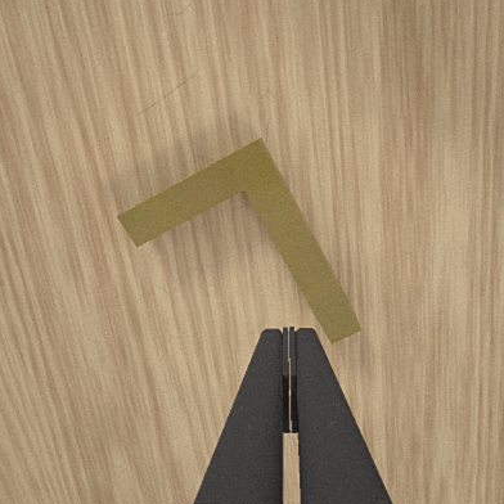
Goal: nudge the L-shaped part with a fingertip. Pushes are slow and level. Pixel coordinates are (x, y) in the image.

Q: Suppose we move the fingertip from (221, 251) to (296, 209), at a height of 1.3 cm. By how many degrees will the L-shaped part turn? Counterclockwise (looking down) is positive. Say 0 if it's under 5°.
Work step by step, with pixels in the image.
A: In the image, it goes mostly right.
The center of mass is at (258, 228).
The push's line passes through the center of mass.
Pushing right, through the center of mass, slides it with almost no turn.
Answer: 0
